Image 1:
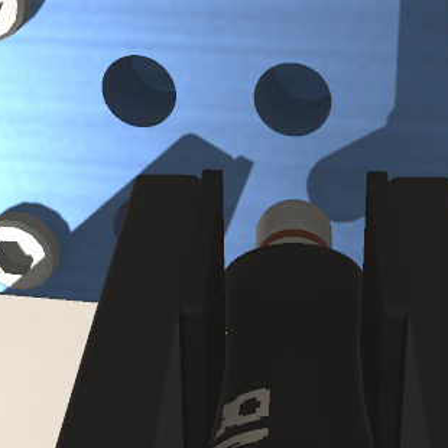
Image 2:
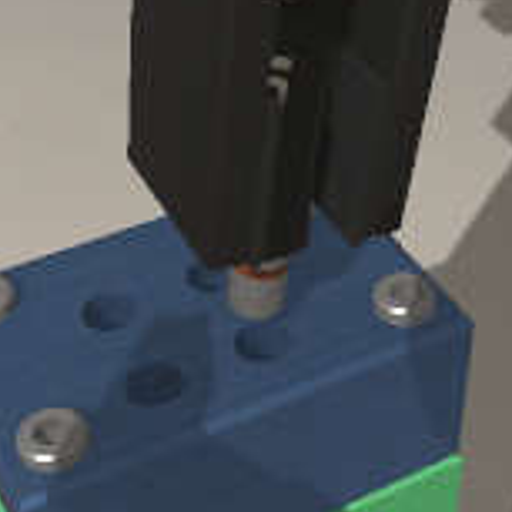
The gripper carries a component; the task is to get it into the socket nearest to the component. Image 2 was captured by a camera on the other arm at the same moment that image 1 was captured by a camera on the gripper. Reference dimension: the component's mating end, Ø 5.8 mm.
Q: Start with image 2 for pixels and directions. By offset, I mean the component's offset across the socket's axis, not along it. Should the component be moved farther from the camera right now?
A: No
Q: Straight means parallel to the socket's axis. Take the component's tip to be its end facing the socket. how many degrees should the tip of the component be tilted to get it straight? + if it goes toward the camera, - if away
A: -4°
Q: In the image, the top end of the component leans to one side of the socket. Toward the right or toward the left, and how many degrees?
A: Toward the right, 8°
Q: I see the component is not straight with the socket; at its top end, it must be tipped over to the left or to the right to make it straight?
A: It must be tipped to the left.
